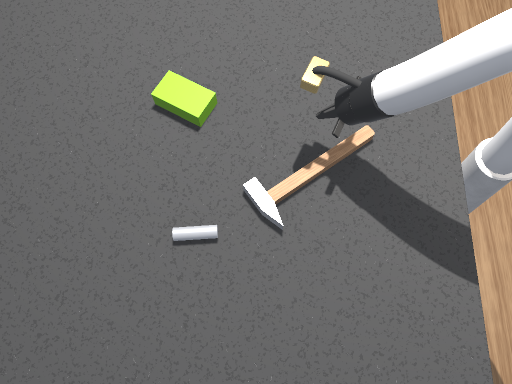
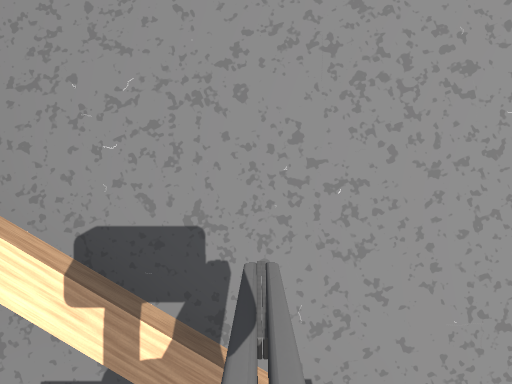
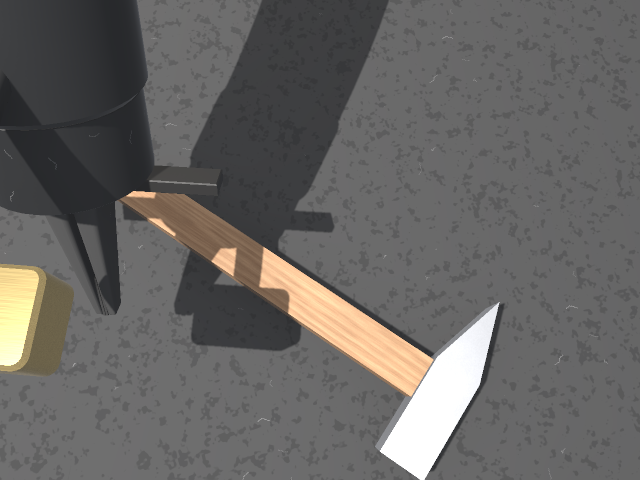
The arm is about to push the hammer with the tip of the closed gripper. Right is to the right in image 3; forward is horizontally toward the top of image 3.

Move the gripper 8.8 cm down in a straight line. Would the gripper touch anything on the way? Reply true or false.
true
